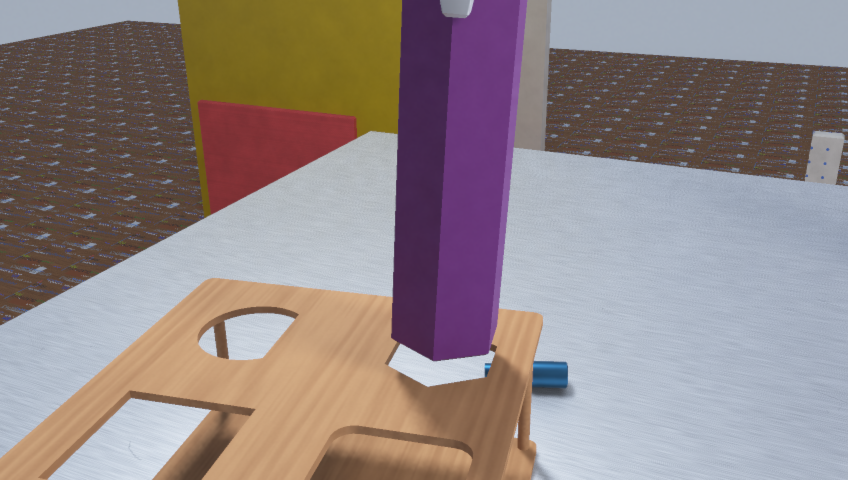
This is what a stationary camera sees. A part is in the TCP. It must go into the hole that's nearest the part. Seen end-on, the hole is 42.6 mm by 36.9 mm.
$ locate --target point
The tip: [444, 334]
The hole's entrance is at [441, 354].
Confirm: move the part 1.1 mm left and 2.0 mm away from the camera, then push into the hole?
No. Swing the part's upper end 3.2 degrees left, pivoting on its tip. Then make that move, and guide it straight in.
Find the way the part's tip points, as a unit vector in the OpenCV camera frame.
[-0.04, 0.91, 0.41]
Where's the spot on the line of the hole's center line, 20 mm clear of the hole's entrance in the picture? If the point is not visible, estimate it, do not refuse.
[441, 305]
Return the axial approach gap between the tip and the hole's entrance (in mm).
9.5 mm
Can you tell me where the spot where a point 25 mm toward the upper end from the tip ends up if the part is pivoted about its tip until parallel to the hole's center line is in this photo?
[444, 270]
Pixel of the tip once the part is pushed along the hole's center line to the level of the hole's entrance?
[444, 357]
